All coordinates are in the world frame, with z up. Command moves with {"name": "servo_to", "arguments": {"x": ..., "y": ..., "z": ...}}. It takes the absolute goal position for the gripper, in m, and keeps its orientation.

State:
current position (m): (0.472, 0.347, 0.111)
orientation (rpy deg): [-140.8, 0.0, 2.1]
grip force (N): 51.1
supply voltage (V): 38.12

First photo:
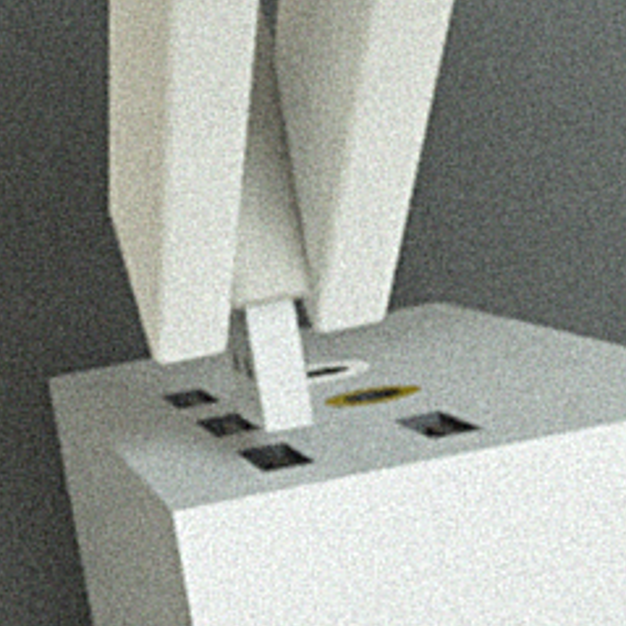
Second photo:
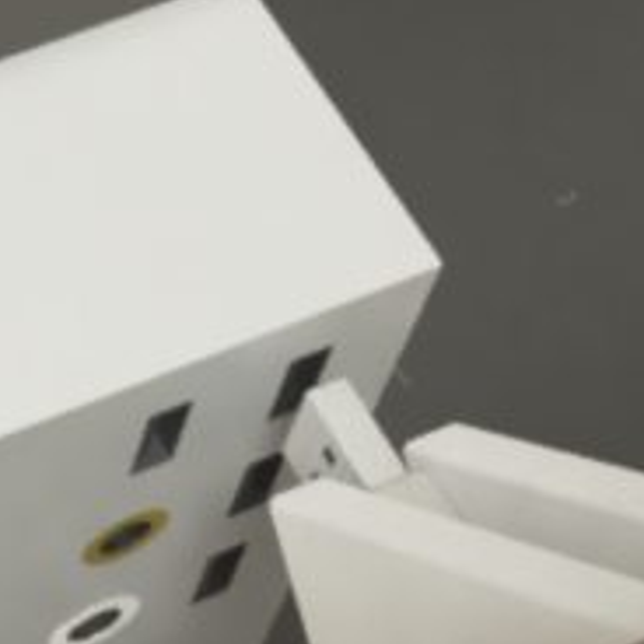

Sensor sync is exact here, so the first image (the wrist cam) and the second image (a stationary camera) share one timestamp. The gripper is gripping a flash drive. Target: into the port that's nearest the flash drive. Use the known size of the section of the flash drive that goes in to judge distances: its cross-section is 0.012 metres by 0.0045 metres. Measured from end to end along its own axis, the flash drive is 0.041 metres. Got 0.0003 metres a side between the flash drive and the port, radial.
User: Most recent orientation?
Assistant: [-140.8, 0.0, 2.1]
